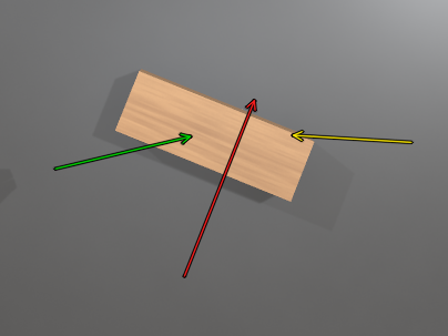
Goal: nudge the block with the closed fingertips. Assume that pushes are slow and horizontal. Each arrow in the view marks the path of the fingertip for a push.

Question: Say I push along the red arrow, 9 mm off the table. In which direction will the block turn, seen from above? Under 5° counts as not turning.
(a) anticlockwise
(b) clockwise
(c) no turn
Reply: a
